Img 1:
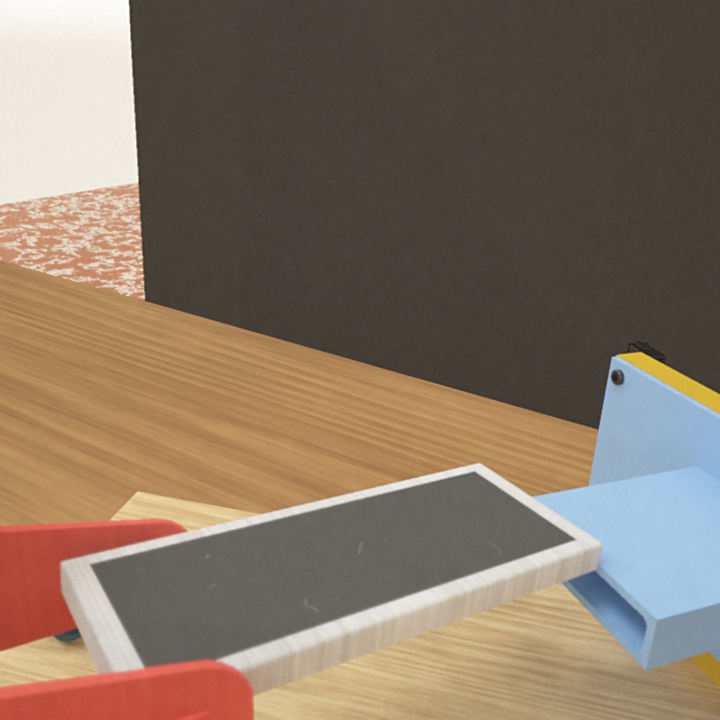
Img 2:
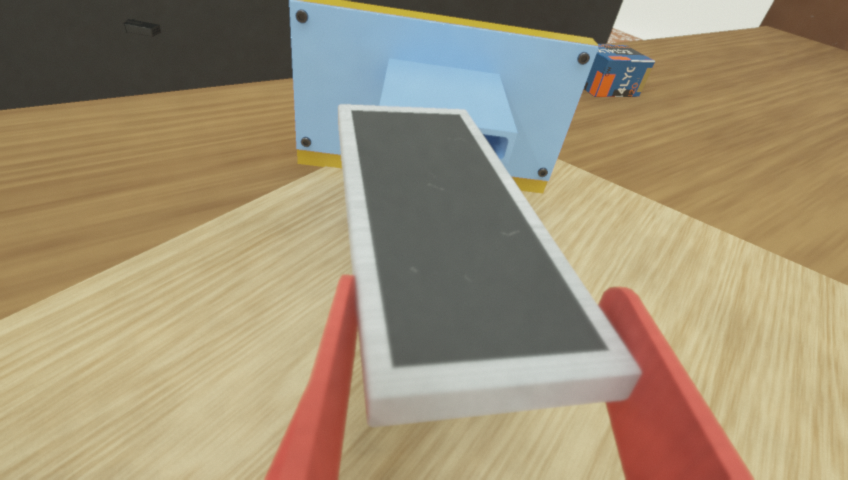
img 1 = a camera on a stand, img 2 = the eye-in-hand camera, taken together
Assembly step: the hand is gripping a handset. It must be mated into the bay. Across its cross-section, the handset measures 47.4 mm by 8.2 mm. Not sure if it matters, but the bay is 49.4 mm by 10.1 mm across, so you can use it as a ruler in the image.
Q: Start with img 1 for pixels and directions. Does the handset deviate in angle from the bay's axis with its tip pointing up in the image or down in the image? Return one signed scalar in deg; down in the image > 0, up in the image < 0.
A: -4
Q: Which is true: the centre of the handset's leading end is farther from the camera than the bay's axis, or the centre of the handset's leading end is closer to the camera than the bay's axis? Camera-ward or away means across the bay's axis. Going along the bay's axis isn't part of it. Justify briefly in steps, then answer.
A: Img 1: tip at (533, 512), bay at (580, 575)
Img 2: tip at (403, 117), bay at (445, 141)
Let g be the gap along the axis, d the offset away from img 1's camera, and s the offset downward in img 1
s ≈ -18.6 mm
In img 1 it looks 7.3 mm out along the axis: 0.84 g + 0.55 d + 0.03 s = 7.3
In img 2 it looks -14.8 mm across the axis (right is positive): -0.88 d + 0.47 s = -14.8
Solving: g = 4.8 mm, d = 6.9 mm
Answer: Farther
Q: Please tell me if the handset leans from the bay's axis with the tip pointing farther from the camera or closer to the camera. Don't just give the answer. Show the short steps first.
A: If it were straight, the handset would be seen about 59° from end-on
It's seen about 48° from end-on
Its back end leans 59 - 48 = 11° closer to the camera, so its tip points farther from the camera
Answer: Farther
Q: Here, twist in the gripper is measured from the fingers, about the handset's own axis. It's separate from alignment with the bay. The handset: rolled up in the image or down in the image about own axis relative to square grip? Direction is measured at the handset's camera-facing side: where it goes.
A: Down
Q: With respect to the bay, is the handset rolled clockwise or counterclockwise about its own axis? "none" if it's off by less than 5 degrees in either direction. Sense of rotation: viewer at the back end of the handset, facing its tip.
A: none
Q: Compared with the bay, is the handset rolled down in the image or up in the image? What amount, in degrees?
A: 1 degree up
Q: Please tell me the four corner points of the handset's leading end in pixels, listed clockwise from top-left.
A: (478, 461), (603, 543), (597, 571), (474, 486)
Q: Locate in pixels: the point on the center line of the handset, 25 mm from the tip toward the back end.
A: (463, 532)
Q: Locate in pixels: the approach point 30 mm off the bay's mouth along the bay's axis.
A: (480, 599)
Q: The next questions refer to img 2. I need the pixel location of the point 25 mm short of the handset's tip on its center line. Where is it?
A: (415, 147)
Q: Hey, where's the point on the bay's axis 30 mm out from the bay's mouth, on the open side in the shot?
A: (447, 182)
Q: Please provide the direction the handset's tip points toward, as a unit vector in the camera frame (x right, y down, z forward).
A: [-0.18, -0.61, 0.77]
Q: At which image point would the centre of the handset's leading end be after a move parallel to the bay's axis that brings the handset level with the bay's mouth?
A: (404, 111)
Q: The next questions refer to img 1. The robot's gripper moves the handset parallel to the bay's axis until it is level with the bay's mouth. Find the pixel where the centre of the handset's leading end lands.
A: (548, 509)
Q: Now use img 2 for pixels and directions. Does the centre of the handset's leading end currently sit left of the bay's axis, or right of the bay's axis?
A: Left
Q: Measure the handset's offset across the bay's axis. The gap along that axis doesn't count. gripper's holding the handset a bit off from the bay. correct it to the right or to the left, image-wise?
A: to the right
